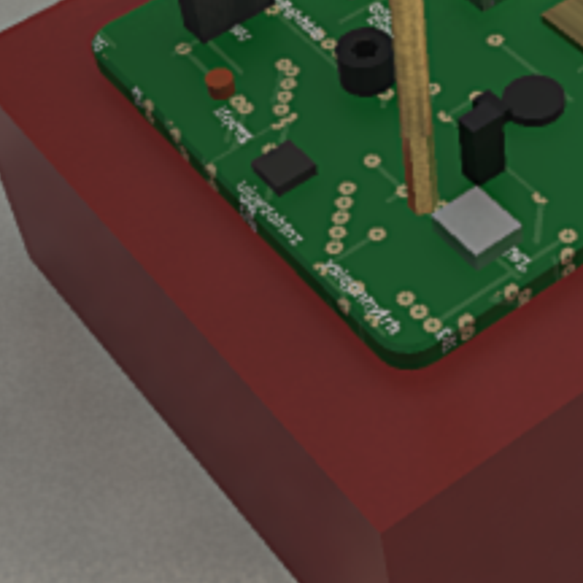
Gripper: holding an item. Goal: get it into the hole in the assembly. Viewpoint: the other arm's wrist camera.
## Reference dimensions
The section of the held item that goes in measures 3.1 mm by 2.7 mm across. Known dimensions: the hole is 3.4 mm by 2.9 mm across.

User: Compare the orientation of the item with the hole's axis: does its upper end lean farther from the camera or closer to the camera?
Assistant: farther

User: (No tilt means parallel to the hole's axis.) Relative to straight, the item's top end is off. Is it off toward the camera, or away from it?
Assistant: away

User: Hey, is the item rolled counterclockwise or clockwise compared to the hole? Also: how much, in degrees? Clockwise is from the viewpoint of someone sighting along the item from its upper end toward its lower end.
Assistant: Hard to tell from this view: somewhere between 20 deg clockwise and 15 deg counterclockwise. A closer look or another angle would help.

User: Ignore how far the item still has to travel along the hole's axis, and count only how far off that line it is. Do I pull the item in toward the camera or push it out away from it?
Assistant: Push it out away from the camera, 33 mm.

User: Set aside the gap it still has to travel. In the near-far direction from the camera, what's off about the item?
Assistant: It's too near the camera.

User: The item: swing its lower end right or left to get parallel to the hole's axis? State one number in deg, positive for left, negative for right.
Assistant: -1

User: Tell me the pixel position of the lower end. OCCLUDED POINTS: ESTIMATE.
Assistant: [423, 206]

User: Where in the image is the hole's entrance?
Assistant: [364, 47]

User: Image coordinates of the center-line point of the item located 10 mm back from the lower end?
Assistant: [416, 128]

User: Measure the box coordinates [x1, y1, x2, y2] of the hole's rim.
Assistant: [350, 38, 378, 56]

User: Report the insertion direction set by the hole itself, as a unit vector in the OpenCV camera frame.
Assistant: [0.09, 0.69, 0.72]

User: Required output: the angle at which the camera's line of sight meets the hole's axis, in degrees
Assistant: 48

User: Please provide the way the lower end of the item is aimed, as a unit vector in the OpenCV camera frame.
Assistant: [0.08, 0.75, 0.65]

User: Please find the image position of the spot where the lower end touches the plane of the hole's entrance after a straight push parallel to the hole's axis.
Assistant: [429, 258]

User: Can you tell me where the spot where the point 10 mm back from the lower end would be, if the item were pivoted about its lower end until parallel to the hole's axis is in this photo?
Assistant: [415, 135]
